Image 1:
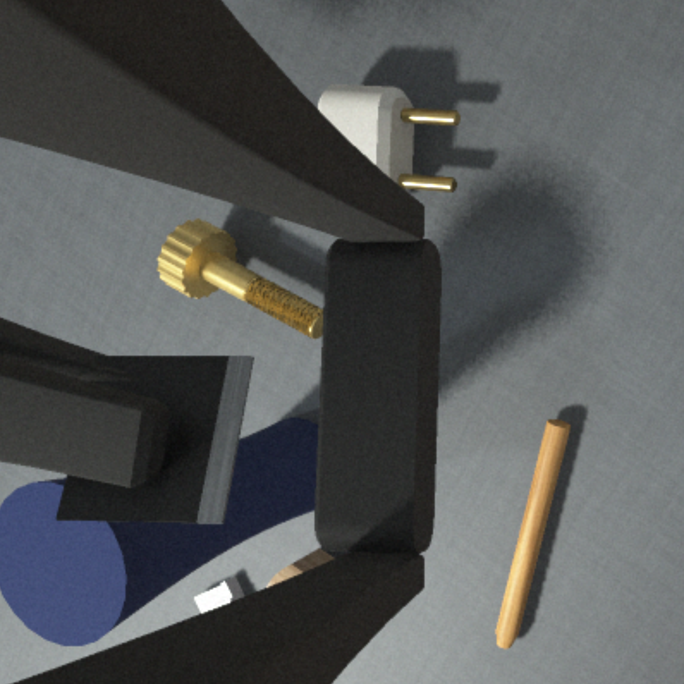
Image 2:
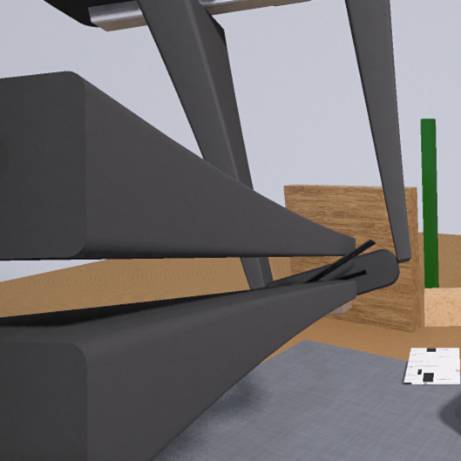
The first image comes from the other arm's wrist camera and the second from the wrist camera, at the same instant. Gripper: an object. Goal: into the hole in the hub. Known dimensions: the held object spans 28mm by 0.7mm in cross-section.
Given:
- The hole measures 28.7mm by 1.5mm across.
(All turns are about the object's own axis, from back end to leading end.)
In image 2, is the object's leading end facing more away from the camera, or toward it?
away
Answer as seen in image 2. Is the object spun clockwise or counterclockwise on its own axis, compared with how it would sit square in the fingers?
counterclockwise
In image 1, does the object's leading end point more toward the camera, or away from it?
toward
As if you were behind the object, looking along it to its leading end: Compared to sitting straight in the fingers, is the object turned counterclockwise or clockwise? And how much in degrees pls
counterclockwise, 32 degrees
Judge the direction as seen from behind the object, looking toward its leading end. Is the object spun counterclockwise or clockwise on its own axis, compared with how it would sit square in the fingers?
counterclockwise
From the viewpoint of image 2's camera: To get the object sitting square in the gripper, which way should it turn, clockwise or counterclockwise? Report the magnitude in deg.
clockwise, 32 degrees
